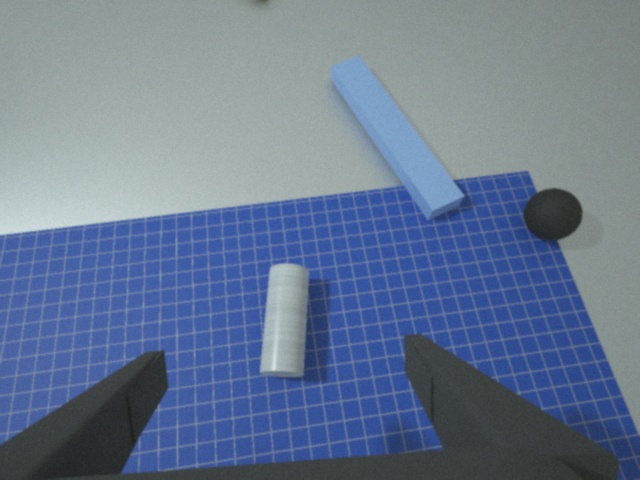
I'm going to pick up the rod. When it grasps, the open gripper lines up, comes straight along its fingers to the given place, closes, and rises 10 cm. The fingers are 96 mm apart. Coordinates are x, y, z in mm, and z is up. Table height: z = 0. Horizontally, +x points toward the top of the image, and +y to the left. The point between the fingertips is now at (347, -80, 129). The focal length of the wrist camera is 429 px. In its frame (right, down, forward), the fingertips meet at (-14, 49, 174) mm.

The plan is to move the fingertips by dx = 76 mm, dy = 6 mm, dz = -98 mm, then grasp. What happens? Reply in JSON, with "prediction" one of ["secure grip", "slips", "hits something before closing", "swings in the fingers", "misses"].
{"prediction": "slips"}
